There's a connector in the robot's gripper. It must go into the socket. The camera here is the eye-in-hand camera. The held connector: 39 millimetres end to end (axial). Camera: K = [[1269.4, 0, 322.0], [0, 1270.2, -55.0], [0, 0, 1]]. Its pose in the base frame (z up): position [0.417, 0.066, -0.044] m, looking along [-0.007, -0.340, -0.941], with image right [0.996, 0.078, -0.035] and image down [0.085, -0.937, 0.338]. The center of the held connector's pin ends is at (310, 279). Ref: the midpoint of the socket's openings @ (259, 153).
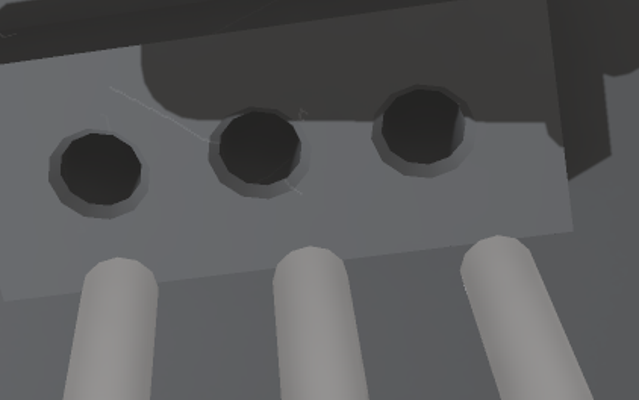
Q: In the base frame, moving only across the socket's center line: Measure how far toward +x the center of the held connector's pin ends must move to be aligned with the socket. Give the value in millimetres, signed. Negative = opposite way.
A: -4.4

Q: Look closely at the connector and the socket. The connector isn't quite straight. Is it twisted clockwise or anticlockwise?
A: clockwise

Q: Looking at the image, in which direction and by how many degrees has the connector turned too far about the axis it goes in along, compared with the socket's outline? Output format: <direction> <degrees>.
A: clockwise 9

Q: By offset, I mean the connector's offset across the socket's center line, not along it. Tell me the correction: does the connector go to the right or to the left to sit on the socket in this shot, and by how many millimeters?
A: To the left, 4.4 millimeters

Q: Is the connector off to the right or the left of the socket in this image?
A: The right

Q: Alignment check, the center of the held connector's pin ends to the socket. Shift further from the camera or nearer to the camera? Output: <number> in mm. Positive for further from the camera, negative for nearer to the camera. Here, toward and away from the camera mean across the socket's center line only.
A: -1.4

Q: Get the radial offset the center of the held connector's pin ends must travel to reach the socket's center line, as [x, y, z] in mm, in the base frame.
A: [-4.4, 1.6, 0.0]

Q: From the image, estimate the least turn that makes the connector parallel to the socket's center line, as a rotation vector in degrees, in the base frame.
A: [2, -6, 0]

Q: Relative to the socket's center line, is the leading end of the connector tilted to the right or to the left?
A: Left

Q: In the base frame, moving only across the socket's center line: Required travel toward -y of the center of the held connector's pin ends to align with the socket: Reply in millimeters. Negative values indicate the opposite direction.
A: -1.6

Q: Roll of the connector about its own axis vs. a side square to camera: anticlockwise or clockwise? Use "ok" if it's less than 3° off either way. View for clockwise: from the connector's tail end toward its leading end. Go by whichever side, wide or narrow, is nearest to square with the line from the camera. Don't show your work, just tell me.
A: Clockwise

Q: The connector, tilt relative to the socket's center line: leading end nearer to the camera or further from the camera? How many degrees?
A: Further, 2°

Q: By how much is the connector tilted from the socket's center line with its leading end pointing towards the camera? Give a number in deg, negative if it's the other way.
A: -2
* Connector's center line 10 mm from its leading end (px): (322, 379)
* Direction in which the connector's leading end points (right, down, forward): [-0.08, -0.31, 0.95]
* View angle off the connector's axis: 33°
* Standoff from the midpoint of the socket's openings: 12.6 mm
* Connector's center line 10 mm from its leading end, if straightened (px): (302, 383)
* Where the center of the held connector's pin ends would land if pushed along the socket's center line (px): (318, 178)
